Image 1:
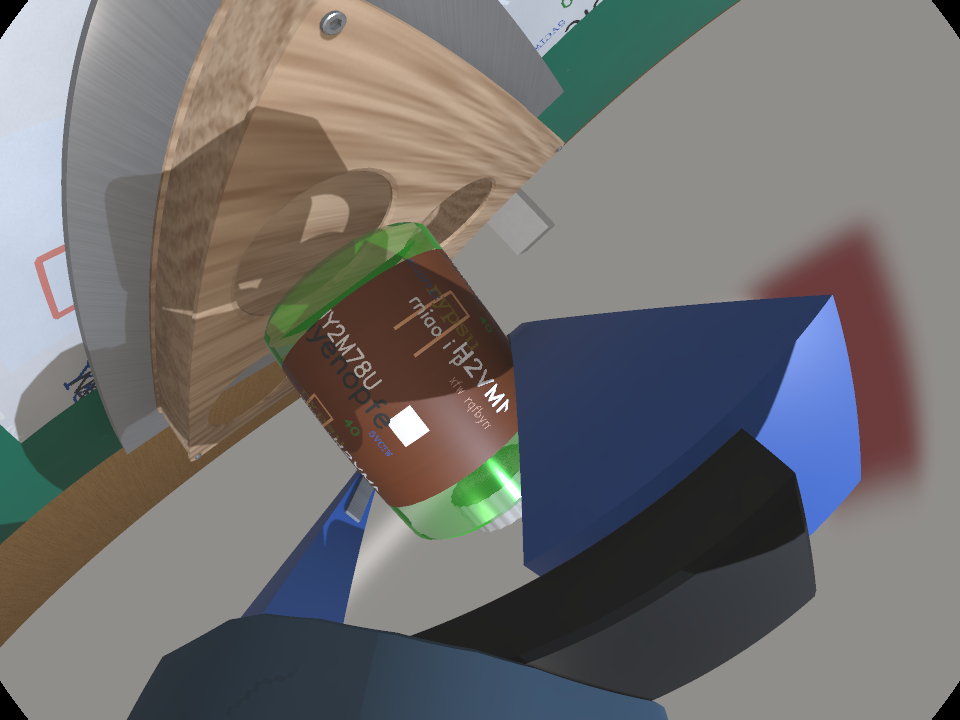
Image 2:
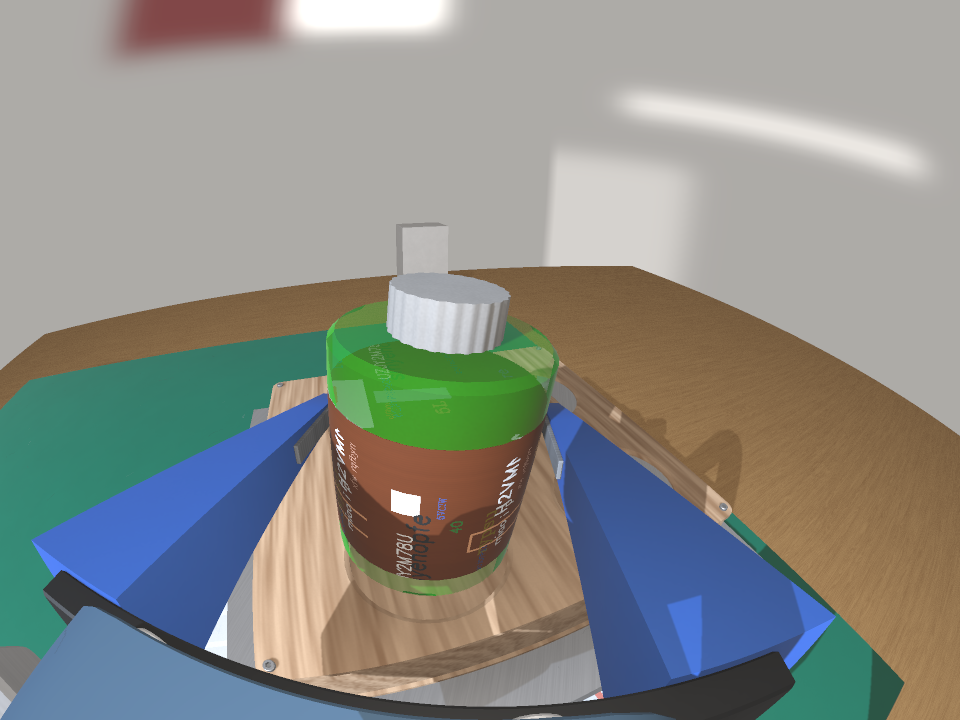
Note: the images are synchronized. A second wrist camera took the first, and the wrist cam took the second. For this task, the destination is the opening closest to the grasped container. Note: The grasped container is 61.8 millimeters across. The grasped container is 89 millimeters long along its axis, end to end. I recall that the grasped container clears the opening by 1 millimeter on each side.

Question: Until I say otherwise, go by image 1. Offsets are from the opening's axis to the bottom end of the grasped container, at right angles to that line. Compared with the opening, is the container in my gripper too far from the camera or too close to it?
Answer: It's too close to the camera.
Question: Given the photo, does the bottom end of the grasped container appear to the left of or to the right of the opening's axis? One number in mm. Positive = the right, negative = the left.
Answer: -1
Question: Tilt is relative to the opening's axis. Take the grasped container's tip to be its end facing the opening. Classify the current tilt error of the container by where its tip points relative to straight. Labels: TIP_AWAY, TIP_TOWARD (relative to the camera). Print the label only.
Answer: TIP_TOWARD
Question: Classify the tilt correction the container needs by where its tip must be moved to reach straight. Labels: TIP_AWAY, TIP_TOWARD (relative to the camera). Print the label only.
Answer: TIP_AWAY
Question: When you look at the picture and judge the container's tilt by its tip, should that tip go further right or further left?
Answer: The tip should go further left.
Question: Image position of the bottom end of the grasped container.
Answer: (344, 283)
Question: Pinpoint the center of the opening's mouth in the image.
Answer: (319, 251)
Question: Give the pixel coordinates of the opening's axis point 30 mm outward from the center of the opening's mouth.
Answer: (375, 317)
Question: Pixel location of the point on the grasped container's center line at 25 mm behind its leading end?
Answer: (389, 346)
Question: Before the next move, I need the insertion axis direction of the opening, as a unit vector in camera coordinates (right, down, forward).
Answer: [-0.67, -0.74, -0.06]
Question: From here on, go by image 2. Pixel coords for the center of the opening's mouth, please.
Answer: (427, 548)
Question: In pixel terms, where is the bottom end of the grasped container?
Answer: (425, 528)
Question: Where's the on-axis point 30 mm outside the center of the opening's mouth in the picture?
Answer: (422, 498)
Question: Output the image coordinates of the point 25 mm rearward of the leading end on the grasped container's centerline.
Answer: (429, 479)
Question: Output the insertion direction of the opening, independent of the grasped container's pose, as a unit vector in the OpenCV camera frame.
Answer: [-0.03, 0.90, 0.44]
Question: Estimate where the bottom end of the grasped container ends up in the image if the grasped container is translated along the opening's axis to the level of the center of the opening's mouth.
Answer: (427, 551)
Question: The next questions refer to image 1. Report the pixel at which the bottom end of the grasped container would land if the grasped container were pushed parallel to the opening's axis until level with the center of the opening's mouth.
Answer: (317, 250)
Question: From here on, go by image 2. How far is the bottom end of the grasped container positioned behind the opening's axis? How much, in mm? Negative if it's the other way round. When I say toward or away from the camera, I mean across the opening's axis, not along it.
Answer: -1
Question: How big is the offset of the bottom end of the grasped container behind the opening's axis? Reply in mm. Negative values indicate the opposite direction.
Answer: -1
